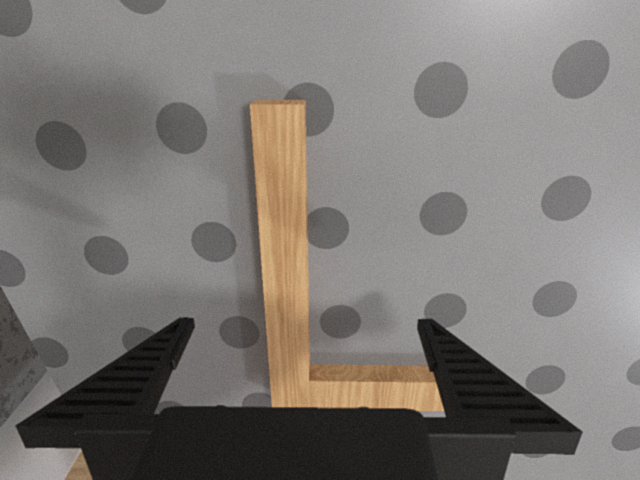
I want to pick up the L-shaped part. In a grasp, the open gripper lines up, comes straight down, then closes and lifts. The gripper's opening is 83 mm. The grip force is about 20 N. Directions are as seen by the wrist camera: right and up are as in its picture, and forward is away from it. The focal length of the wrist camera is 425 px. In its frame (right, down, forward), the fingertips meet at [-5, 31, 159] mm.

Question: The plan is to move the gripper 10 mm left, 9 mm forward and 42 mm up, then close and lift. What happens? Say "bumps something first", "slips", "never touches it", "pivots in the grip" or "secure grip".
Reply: secure grip

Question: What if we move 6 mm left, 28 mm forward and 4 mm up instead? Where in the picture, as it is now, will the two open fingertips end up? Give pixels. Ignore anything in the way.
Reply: [201, 300] and [389, 301]

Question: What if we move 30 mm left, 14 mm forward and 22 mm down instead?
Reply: [130, 368] and [333, 370]

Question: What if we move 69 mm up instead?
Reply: [194, 138] and [417, 137]

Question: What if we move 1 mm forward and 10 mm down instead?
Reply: [195, 346] and [416, 348]
